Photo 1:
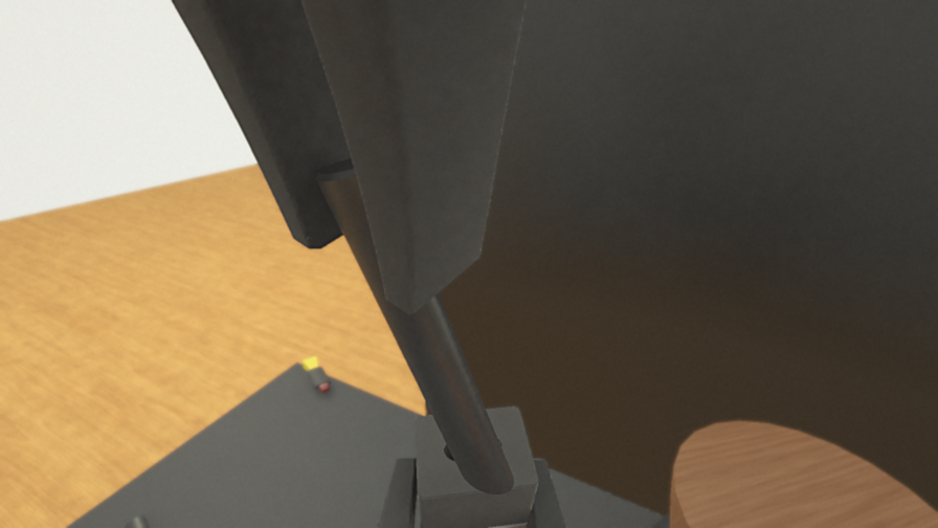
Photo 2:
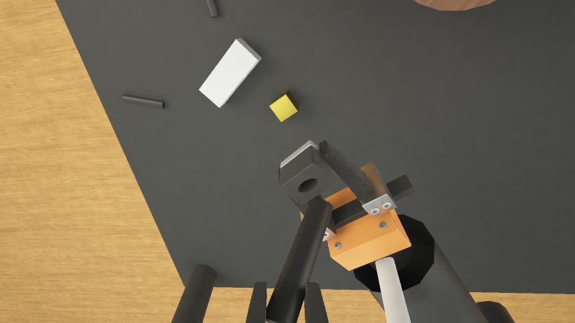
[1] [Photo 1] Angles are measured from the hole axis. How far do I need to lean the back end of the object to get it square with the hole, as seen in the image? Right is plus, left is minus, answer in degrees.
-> 20°

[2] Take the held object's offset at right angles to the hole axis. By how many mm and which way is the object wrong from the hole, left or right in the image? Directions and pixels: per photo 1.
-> 3.3 mm right

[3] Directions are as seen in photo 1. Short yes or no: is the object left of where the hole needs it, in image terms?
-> No

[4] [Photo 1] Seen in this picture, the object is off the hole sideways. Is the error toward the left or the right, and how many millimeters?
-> Toward the right, 3.3 mm

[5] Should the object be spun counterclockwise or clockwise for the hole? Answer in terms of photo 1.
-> Counterclockwise

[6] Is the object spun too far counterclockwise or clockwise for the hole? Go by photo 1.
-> Clockwise

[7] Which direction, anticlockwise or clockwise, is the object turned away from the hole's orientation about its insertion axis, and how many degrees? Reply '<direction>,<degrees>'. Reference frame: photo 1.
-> clockwise,47

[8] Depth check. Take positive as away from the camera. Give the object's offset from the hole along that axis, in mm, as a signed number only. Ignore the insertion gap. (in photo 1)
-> -9.5

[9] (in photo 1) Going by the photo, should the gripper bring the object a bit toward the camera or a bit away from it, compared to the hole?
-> A bit away from the camera, 9.5 mm.

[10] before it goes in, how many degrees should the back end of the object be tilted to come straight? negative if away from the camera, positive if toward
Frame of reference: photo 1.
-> +7°

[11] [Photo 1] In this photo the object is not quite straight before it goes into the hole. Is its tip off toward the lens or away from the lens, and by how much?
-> Toward the lens, 7°

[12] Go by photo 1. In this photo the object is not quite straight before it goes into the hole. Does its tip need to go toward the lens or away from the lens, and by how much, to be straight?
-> Away from the lens, 7°
